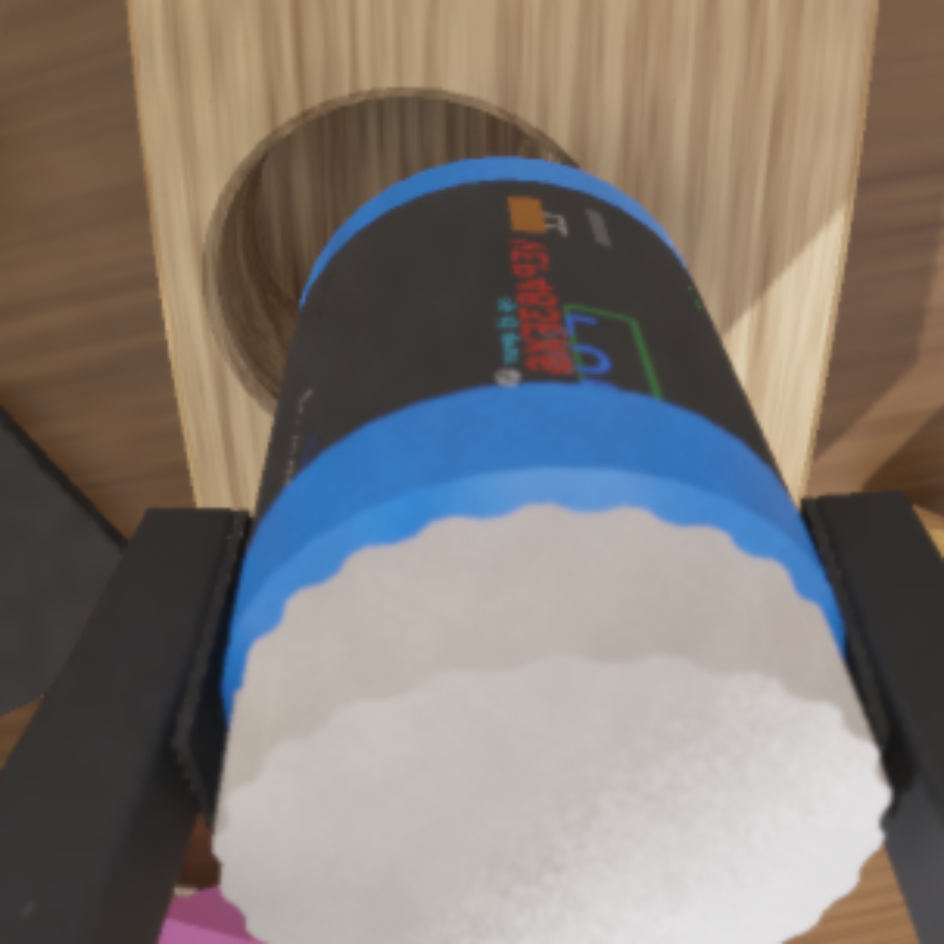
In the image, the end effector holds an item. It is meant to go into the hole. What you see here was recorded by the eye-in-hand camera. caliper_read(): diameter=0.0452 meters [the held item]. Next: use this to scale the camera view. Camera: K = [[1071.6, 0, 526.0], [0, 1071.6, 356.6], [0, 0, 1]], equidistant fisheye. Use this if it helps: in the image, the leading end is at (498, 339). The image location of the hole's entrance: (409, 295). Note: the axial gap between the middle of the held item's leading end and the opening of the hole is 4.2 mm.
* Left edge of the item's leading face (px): (316, 327)
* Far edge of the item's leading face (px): (480, 484)
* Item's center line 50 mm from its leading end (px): (534, 670)
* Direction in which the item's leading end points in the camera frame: [-0.07, -0.51, 0.86]
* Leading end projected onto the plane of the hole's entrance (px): (498, 322)
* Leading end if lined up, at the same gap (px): (406, 311)
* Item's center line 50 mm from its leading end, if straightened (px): (493, 658)

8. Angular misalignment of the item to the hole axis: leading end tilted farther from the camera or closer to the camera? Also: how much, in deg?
Closer, 1 degree

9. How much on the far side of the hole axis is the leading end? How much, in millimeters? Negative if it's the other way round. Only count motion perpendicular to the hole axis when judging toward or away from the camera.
2.4
